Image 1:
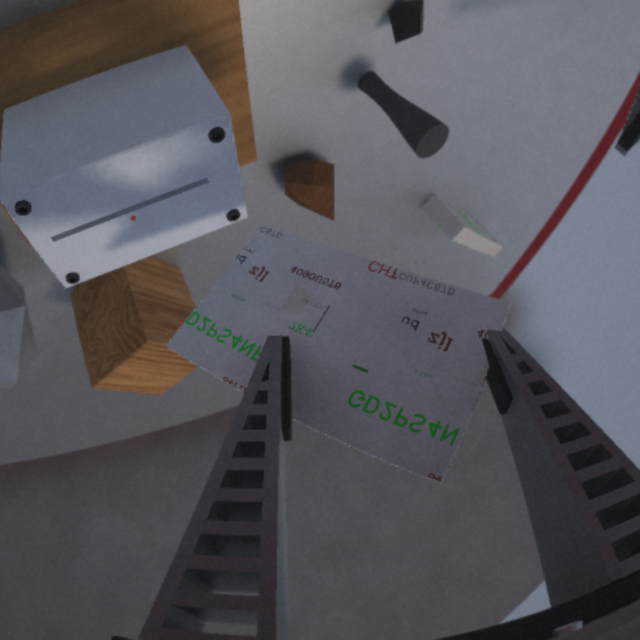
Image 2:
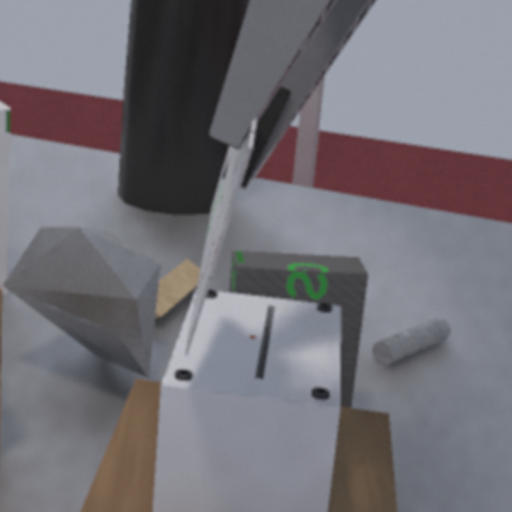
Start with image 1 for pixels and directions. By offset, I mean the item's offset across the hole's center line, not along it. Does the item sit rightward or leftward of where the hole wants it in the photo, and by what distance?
Rightward, 18.3 mm
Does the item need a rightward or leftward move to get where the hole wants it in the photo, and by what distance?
Leftward, 18.3 mm
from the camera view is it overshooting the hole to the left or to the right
to the right
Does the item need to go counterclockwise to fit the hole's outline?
No
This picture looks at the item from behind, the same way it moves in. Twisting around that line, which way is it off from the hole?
Counterclockwise.
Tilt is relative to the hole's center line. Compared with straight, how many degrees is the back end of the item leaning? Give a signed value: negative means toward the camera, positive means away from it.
-13°
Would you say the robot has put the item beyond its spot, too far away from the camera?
Yes
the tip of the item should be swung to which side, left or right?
right
